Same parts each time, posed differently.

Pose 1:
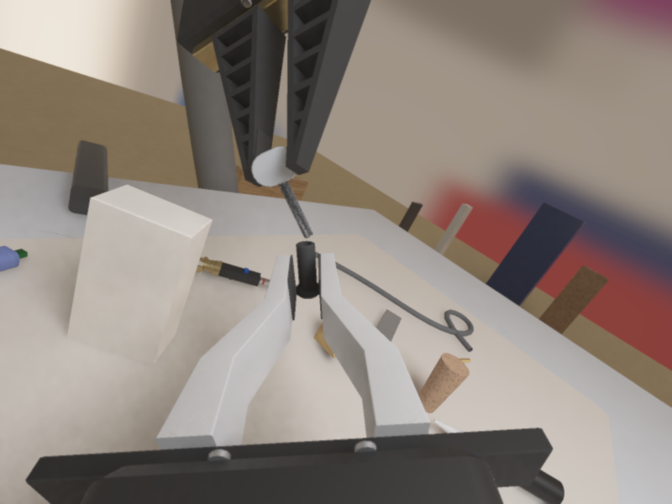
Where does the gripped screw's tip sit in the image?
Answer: [308, 235]
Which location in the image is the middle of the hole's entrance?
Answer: [305, 243]

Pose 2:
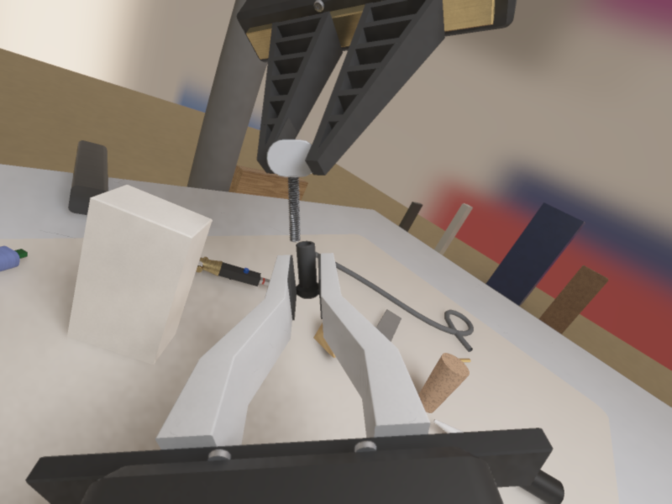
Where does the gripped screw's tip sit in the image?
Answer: [295, 240]
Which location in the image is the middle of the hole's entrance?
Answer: [305, 243]

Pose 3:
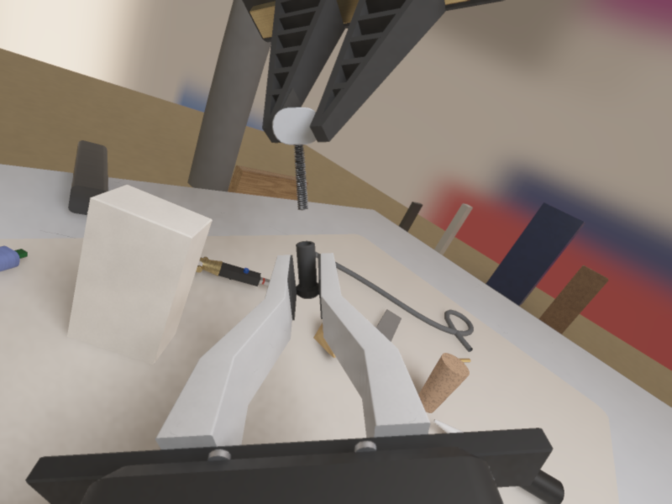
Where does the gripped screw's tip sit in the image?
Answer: [303, 209]
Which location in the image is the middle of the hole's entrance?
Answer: [305, 243]

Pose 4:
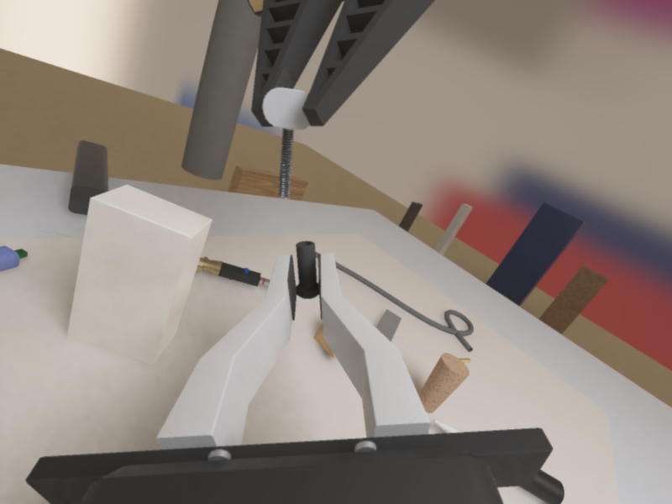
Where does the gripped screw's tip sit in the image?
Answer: [283, 197]
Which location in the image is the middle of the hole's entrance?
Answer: [305, 243]

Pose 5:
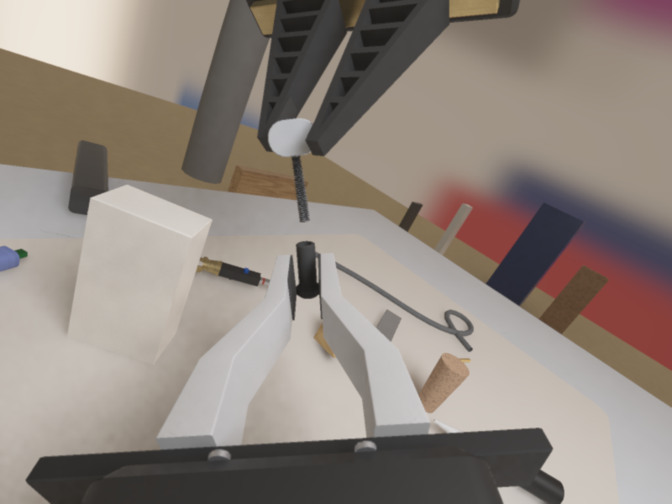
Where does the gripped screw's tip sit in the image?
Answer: [305, 221]
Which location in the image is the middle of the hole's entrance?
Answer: [305, 243]

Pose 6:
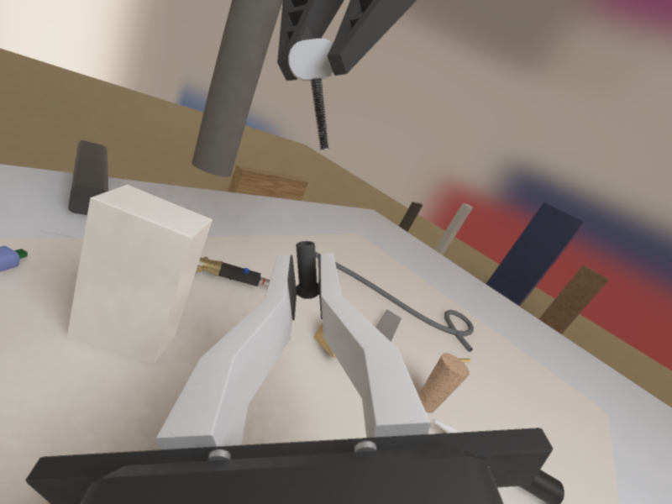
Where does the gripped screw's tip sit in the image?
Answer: [324, 149]
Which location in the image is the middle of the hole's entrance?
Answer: [305, 243]

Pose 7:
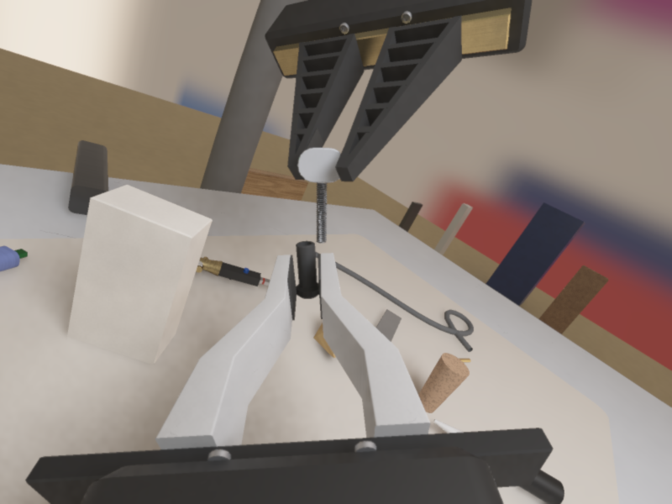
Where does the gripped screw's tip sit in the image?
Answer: [321, 241]
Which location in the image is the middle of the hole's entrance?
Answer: [305, 243]

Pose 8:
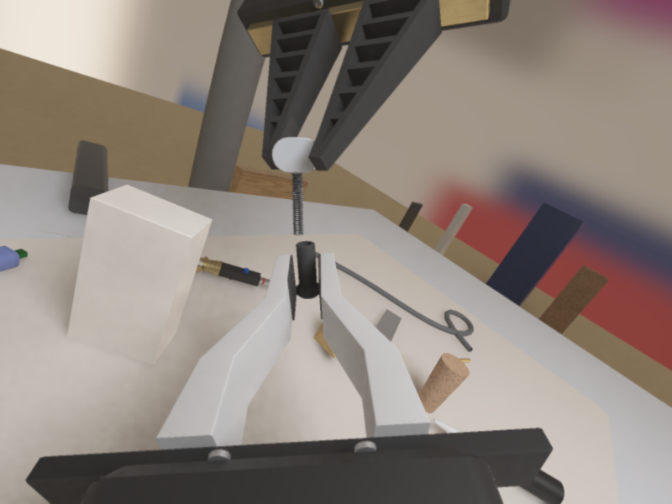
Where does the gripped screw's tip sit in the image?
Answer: [298, 234]
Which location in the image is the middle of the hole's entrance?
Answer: [305, 243]
